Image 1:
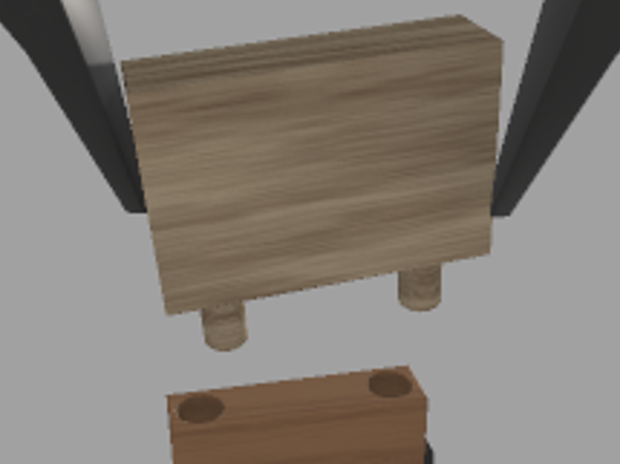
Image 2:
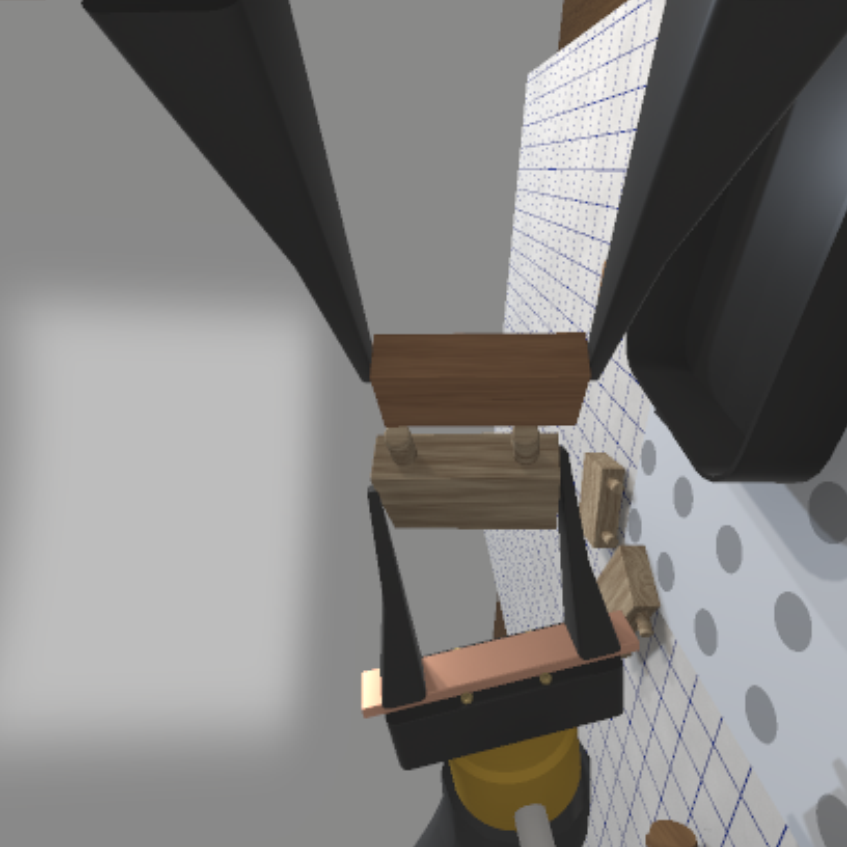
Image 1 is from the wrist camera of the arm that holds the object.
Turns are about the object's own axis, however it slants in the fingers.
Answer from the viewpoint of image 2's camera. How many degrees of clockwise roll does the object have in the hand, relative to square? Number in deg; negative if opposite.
15
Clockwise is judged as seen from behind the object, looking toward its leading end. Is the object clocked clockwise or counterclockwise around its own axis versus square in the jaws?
Counterclockwise
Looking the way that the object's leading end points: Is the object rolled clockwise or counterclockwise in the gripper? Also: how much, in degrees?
15° counterclockwise
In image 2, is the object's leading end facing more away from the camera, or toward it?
Toward
